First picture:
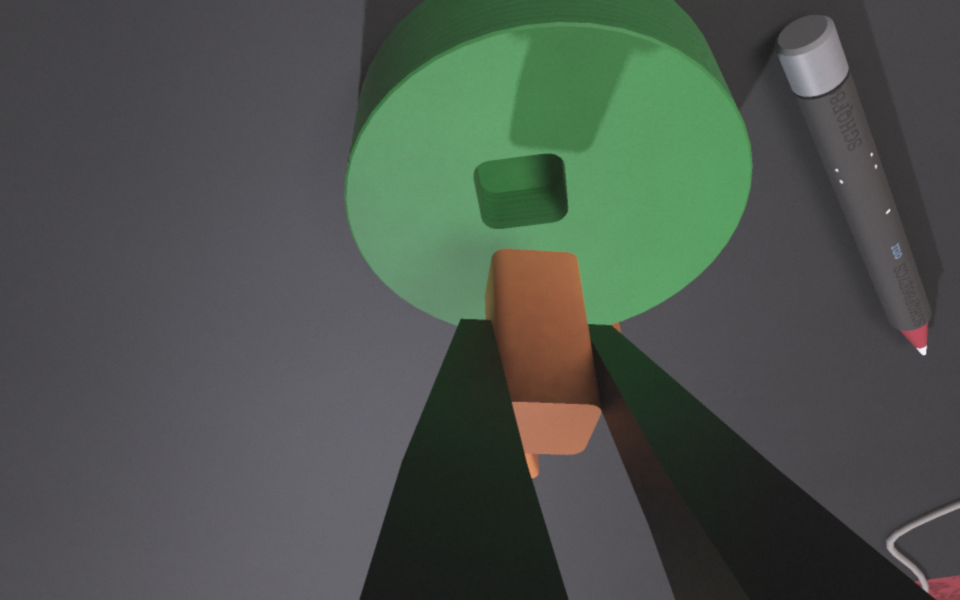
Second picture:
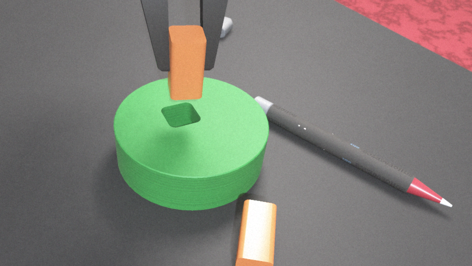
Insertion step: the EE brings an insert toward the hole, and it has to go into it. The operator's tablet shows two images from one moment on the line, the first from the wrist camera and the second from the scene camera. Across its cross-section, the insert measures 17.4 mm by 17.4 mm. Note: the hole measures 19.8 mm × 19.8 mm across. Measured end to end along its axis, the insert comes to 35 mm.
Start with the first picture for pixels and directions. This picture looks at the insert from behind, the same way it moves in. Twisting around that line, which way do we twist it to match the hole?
Counterclockwise.

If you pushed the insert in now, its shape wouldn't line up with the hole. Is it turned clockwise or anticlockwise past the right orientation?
It's turned clockwise past it.

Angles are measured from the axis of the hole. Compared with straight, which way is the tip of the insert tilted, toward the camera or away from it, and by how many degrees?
Toward the camera, 2°

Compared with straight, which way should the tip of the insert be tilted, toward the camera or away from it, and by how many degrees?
Away from the camera, 2°

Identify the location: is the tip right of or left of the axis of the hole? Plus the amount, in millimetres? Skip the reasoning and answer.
Right, 0.1 mm

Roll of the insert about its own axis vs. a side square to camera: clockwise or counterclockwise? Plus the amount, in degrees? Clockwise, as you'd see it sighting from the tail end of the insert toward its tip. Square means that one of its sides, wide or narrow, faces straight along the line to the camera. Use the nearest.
Clockwise, 13 degrees

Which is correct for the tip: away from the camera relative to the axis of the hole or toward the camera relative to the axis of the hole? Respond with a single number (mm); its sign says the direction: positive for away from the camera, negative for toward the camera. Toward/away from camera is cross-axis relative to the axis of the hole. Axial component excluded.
4.8

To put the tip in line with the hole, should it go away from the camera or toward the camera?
Toward

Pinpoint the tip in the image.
(529, 279)

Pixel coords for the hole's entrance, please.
(521, 193)

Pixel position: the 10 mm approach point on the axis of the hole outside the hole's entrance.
(524, 223)

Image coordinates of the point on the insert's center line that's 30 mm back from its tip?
(541, 406)

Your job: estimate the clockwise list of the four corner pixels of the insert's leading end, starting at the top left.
(493, 247), (580, 252), (563, 308), (483, 304)

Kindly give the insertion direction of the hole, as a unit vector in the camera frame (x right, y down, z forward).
[-0.02, -0.74, 0.67]

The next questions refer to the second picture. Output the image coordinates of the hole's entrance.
(180, 114)

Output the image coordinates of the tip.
(184, 89)

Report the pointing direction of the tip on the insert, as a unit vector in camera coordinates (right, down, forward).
[-0.11, 0.73, 0.68]

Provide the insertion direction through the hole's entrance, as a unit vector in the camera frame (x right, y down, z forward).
[-0.10, 0.75, 0.66]

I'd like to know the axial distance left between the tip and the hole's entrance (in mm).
21.7 mm

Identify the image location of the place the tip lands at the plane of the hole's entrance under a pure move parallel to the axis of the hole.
(183, 119)

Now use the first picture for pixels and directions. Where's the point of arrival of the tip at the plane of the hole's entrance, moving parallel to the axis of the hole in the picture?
(523, 209)

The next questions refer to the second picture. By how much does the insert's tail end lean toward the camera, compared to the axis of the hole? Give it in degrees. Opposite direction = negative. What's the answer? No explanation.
1

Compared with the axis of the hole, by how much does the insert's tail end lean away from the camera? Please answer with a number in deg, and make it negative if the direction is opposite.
-1

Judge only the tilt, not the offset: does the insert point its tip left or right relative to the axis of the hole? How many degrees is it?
Left, 1 degree

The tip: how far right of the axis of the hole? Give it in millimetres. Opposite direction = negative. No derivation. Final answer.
1.8
